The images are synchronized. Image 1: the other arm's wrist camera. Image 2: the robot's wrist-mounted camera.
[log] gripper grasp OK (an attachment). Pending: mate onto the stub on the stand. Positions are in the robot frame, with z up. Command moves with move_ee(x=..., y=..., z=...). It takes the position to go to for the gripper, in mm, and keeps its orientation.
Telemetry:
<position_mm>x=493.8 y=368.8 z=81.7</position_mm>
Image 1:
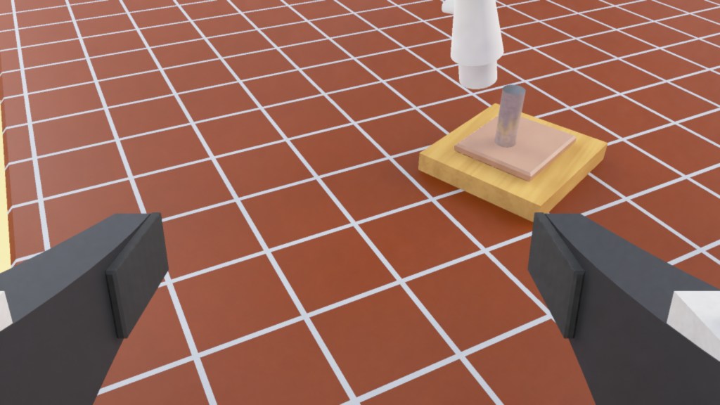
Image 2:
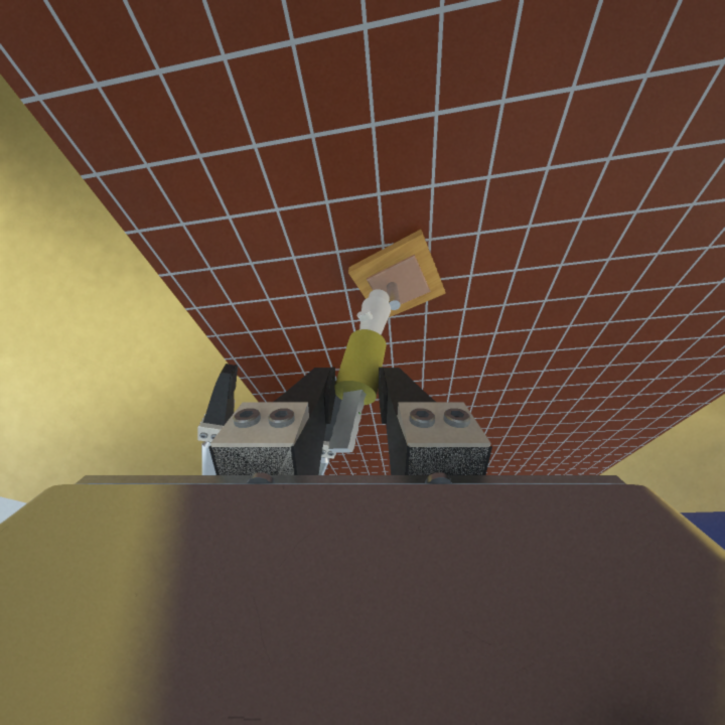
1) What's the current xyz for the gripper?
x=493.8 y=368.8 z=81.7

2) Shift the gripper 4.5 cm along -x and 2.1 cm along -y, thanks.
move_ee(x=448.8, y=347.8, z=81.7)

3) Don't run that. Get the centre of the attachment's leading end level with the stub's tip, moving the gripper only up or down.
move_ee(x=493.8, y=368.8, z=79.8)
